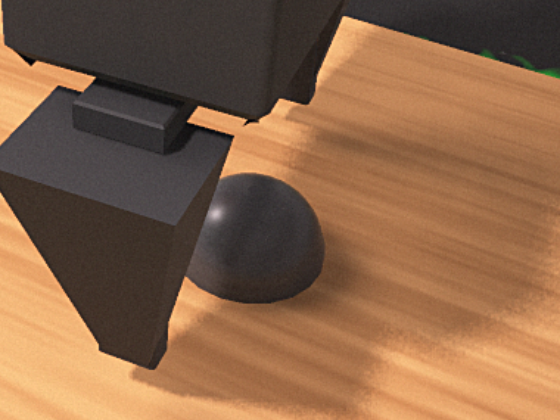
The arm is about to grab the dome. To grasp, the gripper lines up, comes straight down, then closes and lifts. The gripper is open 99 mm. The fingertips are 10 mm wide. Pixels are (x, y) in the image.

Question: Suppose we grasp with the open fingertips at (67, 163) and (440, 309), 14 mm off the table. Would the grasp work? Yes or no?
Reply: No
